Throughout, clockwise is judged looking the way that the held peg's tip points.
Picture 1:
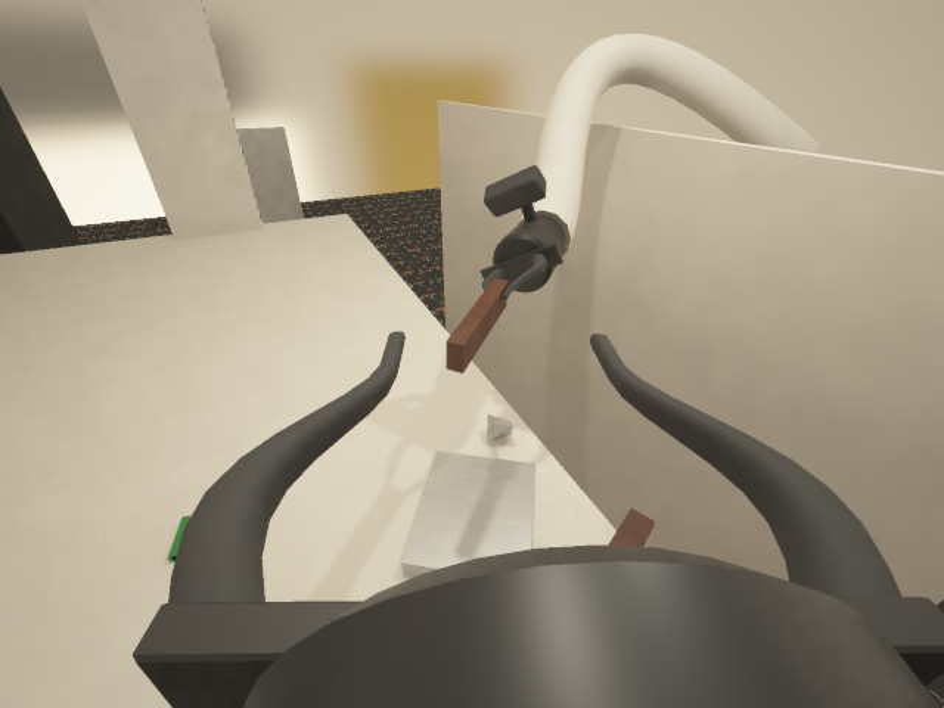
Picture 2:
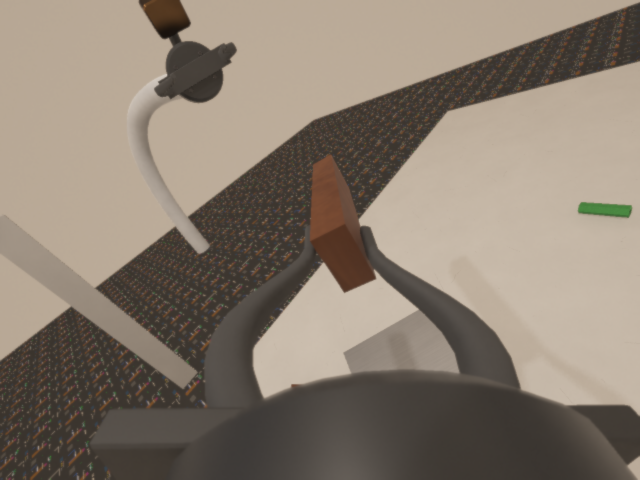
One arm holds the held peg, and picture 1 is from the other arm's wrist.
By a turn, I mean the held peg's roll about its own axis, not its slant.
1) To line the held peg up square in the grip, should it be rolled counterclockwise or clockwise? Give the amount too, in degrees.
31° clockwise

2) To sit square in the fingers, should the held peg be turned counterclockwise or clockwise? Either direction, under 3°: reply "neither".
clockwise
